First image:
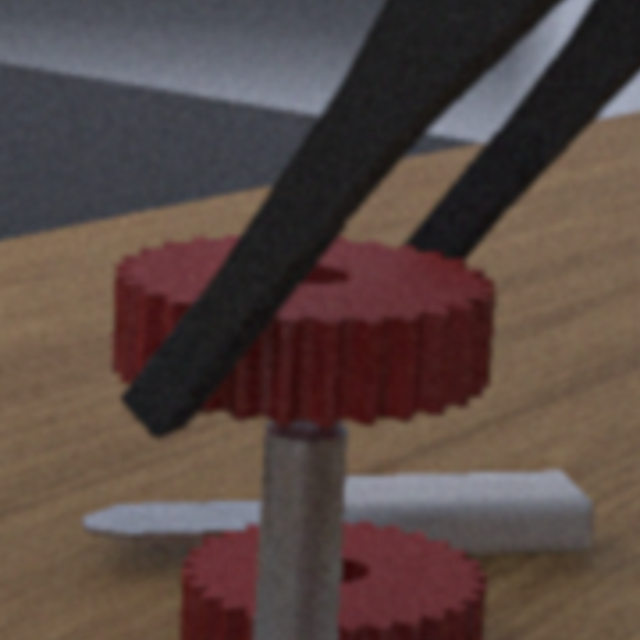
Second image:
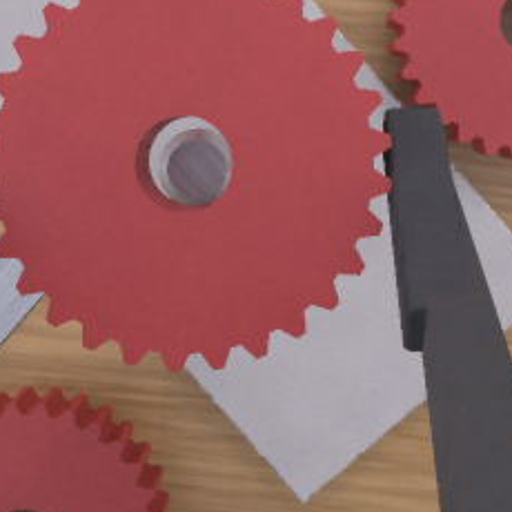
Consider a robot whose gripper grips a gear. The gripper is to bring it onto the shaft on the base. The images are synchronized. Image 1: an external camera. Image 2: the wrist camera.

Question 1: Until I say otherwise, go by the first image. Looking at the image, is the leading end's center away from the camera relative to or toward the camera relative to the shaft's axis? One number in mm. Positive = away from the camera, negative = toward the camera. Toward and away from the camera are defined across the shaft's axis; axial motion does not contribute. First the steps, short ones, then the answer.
Leading end at [301, 370], shaft at [307, 418]
Gap along the axis ≈ 7.1 mm
Pushed straight on, it lands at [299, 416]
Its miss has a component of 1.7 px away from the camera
Scale that way ≈ 1.97 px/mm
Offset = 1.7 / 1.97 = 0.9 mm
Final answer: +0.9
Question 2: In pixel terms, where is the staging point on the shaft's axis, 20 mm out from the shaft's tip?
[314, 287]
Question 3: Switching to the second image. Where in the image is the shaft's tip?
[196, 169]
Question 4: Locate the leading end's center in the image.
[193, 161]
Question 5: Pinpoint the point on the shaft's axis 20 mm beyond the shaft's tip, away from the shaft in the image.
[183, 174]
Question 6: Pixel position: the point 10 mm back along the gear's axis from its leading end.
[186, 163]
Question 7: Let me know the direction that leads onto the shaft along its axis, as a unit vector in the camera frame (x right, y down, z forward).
[0.00, -0.02, 1.00]
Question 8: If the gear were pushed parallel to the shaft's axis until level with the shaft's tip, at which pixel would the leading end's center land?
[197, 159]
